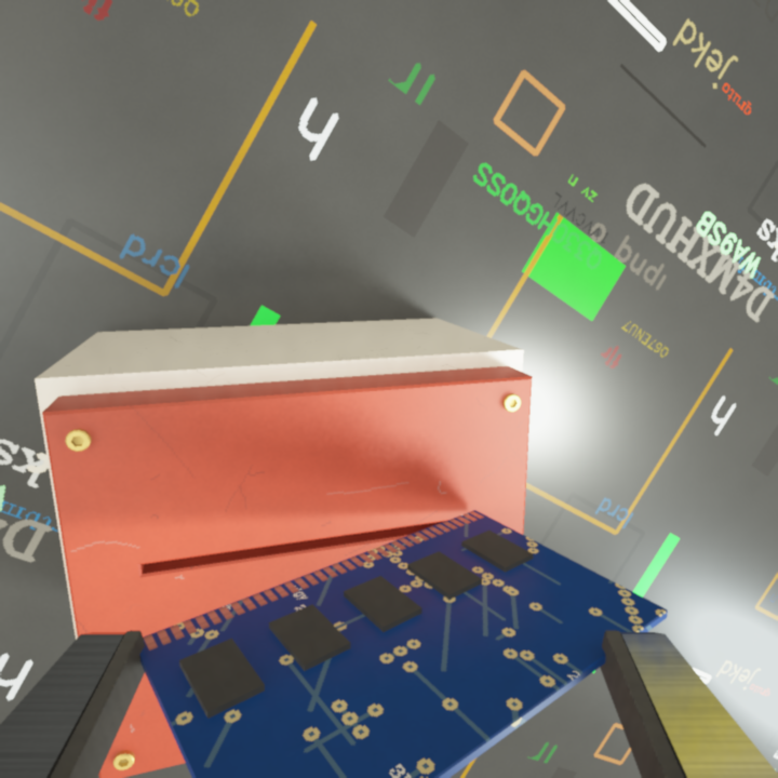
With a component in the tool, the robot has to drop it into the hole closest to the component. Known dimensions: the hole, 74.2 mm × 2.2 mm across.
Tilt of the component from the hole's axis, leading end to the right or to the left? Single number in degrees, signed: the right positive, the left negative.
-20
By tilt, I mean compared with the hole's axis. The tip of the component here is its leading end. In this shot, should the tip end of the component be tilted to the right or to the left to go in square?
It should be tilted to the right.
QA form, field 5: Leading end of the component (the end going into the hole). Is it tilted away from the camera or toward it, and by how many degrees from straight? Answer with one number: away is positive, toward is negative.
-6°
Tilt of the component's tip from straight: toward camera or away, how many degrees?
Toward, 6°
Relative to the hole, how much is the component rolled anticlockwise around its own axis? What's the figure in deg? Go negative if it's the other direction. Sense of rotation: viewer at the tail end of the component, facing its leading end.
0
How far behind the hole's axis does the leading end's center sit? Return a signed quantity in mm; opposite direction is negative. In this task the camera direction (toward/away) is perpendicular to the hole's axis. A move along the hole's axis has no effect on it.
-3.3
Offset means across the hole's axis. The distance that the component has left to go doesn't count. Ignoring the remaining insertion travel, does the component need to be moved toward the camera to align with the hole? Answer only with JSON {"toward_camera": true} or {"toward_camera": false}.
{"toward_camera": false}
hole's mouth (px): (324, 543)
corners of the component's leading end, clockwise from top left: (143, 635), (469, 511), (469, 517), (144, 644)
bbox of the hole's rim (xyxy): [145, 517, 478, 574]
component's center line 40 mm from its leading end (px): (488, 694)
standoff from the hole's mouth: 14.7 mm
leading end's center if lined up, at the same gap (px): (337, 581)
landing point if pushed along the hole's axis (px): (324, 529)
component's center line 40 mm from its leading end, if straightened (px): (395, 732)
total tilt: 21°
